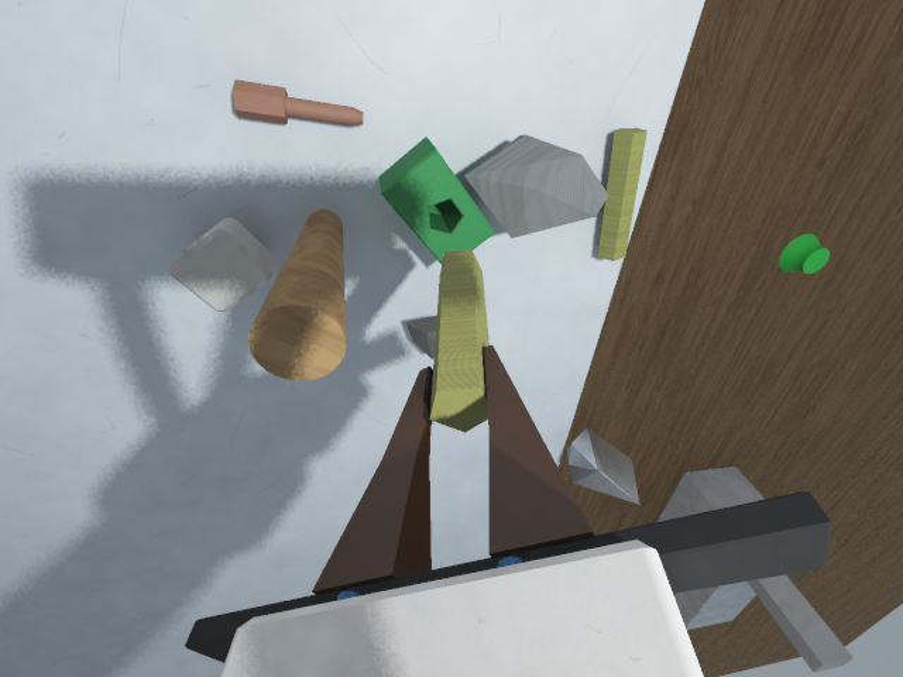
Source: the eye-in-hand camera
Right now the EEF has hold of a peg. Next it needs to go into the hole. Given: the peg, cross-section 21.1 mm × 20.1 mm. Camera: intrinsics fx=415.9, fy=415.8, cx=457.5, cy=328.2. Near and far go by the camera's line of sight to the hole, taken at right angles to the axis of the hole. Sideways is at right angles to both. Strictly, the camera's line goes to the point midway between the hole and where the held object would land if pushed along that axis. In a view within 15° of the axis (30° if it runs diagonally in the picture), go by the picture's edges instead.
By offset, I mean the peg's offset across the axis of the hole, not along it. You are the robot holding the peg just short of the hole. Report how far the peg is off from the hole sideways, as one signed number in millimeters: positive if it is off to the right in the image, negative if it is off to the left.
-4.4 mm
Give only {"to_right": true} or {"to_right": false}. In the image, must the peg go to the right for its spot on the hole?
{"to_right": true}
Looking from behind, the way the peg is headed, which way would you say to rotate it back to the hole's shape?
Counterclockwise.
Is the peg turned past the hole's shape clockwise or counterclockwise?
clockwise
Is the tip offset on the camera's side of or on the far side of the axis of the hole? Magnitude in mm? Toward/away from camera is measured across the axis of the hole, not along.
1.3 mm to the far side
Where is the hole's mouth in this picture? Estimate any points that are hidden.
[444, 217]
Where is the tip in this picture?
[460, 267]
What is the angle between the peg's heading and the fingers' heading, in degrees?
0
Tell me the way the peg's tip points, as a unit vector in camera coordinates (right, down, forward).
[0.00, -0.60, 0.80]
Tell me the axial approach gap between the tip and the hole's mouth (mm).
65.9
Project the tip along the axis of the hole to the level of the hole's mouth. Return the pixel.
[439, 222]
